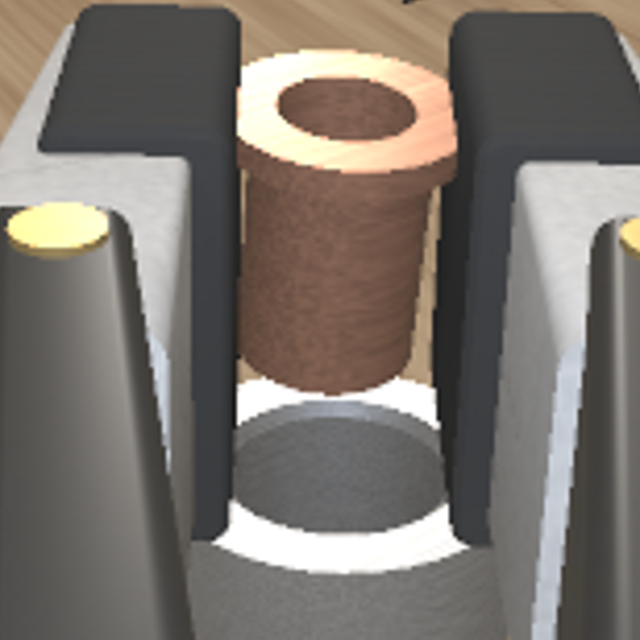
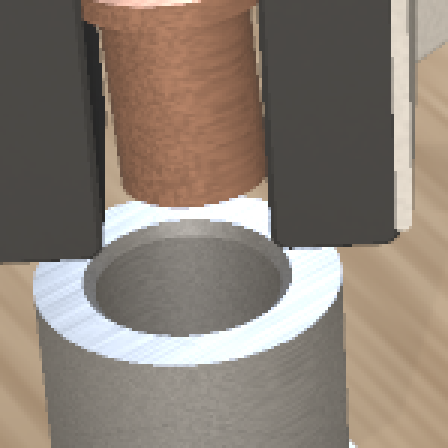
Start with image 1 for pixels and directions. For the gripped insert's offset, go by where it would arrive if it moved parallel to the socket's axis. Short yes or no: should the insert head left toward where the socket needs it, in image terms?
No
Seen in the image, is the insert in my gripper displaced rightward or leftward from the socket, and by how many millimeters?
Leftward, 1 mm
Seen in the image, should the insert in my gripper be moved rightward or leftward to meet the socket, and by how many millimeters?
Rightward, 1 mm
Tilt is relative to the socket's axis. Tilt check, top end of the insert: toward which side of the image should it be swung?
Left
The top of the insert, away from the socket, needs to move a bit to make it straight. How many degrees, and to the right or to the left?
3° to the left
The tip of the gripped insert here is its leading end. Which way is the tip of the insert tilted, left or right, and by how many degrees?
Left, 3 degrees
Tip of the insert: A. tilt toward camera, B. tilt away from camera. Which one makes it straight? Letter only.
A
